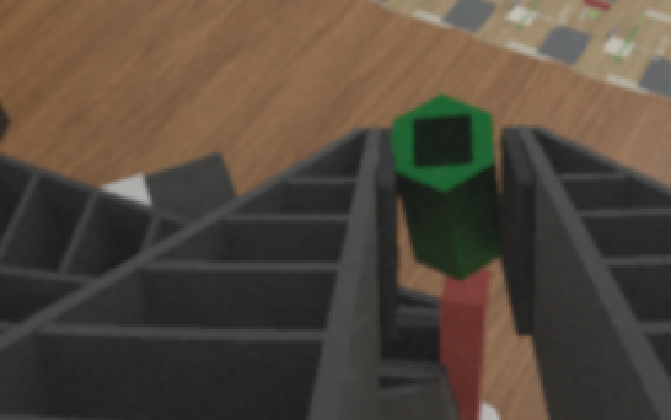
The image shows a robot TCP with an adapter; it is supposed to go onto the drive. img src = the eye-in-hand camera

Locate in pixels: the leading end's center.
(458, 237)
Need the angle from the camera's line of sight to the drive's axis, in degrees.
35 deg
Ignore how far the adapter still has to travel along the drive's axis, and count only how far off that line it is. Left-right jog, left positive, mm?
-1.2 mm
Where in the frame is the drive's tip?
(466, 285)
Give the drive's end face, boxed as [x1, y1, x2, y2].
[440, 264, 490, 305]
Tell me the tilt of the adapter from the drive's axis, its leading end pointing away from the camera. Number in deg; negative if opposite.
9
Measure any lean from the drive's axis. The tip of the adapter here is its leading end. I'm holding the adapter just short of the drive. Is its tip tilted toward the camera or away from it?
Away from the camera.
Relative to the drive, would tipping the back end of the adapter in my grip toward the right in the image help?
Yes
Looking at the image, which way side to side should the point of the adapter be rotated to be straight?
Left
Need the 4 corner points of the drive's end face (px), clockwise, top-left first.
(447, 264), (490, 269), (485, 305), (440, 300)
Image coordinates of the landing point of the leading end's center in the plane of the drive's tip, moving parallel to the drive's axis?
(456, 308)
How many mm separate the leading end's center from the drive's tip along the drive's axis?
16.6 mm
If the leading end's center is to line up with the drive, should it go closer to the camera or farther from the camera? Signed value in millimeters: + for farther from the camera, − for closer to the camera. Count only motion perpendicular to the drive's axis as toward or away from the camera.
4.0
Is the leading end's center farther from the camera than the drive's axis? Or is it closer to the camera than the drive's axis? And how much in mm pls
Closer, 4.0 mm
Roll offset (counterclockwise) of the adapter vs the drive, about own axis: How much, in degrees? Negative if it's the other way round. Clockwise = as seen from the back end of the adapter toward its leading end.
9
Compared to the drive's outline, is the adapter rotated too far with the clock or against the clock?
against
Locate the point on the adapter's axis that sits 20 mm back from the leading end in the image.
(444, 154)
